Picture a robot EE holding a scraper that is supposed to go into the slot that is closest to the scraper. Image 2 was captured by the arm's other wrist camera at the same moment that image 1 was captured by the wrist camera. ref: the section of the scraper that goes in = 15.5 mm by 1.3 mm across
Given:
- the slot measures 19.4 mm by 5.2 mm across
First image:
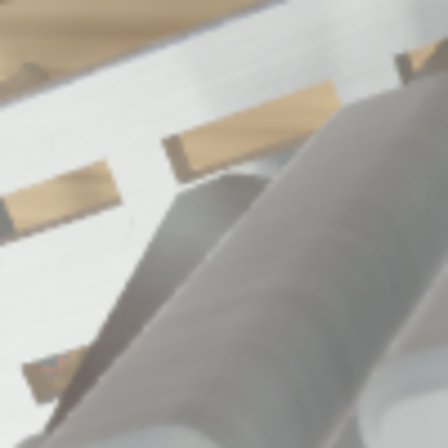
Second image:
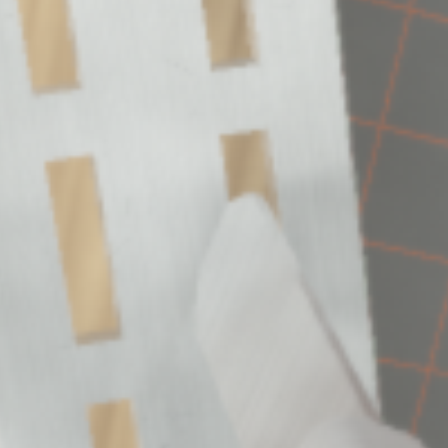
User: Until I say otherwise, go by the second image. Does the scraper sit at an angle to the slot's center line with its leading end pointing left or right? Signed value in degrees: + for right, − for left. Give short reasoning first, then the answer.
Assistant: Leading end at (216, 237)
50 mm back along its center line: (301, 423)
If it were straight, that would be at (332, 364)
The difference has a component of 32.6 px left
At about 10.99 px/mm, that's 32.6 / 10.99 = 3.0 mm
Its tail end leans asin(3.0 / 50) = 3° that way, so its leading end points right
Answer: 3
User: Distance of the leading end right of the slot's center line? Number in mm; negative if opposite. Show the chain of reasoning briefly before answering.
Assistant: Leading end at (216, 237), slot at (256, 224)
Gap along the axis ≈ 1.3 mm
Pushed straight in, it lands at (213, 235)
Its miss has a component of 43.3 px left
Scale that way ≈ 9.29 px/mm
Offset = 43.3 / 9.29 = 4.7 mm
Answer: -4.7
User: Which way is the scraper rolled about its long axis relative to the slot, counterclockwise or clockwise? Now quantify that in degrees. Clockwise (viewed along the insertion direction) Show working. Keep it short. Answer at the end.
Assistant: Across its leading end, its midline runs from (201, 272) to (231, 203)
Matched to the slot, that would run from (220, 274) to (211, 200)
So it's rolled about 30° clockwise
Answer: Clockwise, 30°
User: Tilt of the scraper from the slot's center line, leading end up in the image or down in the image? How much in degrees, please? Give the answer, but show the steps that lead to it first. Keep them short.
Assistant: Leading end at (216, 237)
50 mm back along its center line: (301, 423)
If it were straight, that would be at (332, 364)
The difference has a component of 57.1 px down in the image
At about 11.0 px/mm, that's 57.1 / 11.0 = 5.2 mm
Its tail end leans asin(5.2 / 50) = 6° that way, so its leading end points up in the image
Answer: Up, 6°
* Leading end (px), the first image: (268, 180)
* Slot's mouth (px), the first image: (252, 133)
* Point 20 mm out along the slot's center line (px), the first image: (187, 204)
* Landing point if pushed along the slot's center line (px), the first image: (272, 176)
